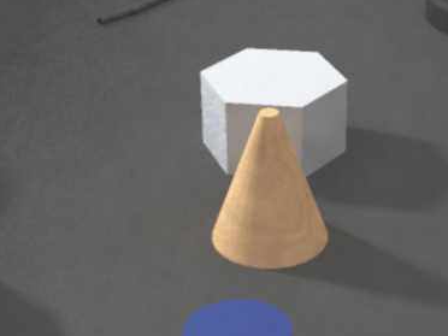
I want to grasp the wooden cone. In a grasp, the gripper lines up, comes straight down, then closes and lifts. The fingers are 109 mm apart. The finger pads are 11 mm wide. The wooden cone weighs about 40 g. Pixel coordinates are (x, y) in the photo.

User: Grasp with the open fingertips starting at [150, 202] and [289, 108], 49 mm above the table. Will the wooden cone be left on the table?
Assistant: Yes
